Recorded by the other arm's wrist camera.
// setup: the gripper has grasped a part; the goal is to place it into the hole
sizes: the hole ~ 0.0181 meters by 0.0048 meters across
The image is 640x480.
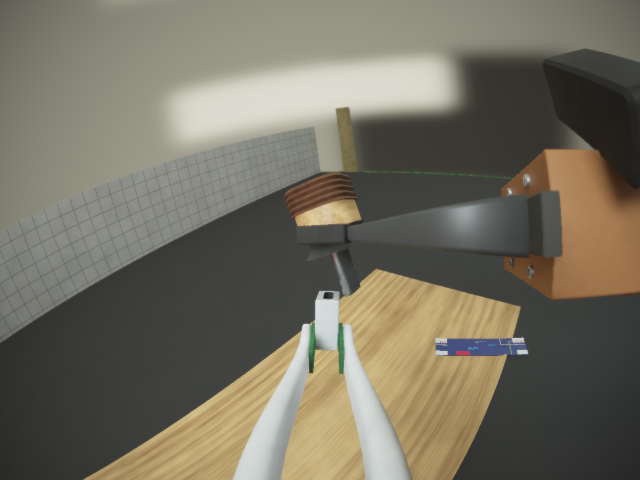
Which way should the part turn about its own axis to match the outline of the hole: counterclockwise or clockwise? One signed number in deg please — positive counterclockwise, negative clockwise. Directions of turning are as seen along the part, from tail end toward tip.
21.0
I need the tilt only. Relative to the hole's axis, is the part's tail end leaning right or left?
left
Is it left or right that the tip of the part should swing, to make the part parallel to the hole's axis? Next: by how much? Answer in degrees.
left, 19.7°
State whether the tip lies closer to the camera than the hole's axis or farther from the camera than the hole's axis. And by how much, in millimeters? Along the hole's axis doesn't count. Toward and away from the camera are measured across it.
Hard to tell from this view: somewhere between 2 mm closer and 9 mm farther. A closer look or another angle would help.
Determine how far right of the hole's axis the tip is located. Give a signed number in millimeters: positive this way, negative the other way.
12
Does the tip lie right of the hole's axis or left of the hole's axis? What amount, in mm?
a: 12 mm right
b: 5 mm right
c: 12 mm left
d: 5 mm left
a
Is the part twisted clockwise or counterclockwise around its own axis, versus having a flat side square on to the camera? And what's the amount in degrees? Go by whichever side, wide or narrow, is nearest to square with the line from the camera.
clockwise, 22.0°
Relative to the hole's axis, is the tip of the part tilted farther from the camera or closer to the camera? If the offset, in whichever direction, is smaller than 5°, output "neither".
neither
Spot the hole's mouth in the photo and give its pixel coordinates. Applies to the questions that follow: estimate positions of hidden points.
(328, 295)
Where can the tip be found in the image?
(352, 291)
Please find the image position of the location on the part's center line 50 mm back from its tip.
(320, 192)
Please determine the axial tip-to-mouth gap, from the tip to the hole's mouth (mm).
2 mm
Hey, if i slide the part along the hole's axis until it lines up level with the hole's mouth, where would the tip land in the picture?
(352, 296)
